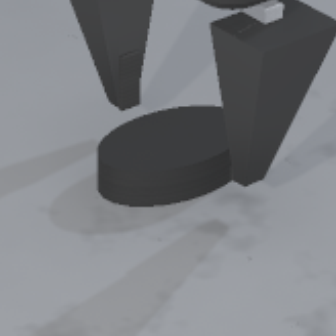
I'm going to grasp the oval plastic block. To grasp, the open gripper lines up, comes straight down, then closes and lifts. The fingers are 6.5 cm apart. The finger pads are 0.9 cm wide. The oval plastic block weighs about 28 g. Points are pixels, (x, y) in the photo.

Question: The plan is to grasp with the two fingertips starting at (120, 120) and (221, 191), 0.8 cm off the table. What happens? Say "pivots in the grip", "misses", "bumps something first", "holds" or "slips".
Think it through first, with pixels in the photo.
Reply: Way in: clear.
The fingers overlap it by 0.7 cm from their tips.
Width at the pads: 4.0 cm
Once gripped, the pads press on it head-on.
Weight: about 28 g
Center of mass: (172, 155), 0.1 cm horizontally from the middle of where it's gripped
The pads can hold that.
Answer: holds
